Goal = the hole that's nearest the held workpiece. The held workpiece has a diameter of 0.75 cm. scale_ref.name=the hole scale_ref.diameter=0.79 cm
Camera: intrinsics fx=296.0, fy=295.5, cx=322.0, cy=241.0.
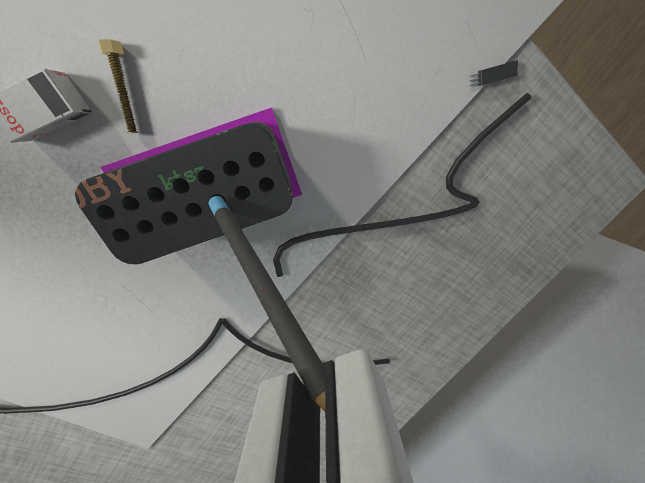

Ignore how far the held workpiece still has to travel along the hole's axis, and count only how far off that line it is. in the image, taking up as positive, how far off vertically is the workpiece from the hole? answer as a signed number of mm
+0.9 mm
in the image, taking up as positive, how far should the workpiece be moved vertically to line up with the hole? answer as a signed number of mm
-0.9 mm
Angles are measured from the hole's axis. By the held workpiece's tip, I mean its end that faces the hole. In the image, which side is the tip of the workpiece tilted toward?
Left
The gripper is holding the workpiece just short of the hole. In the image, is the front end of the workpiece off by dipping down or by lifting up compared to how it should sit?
up
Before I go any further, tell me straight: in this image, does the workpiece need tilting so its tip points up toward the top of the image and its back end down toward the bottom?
No
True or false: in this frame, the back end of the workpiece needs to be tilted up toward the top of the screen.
True
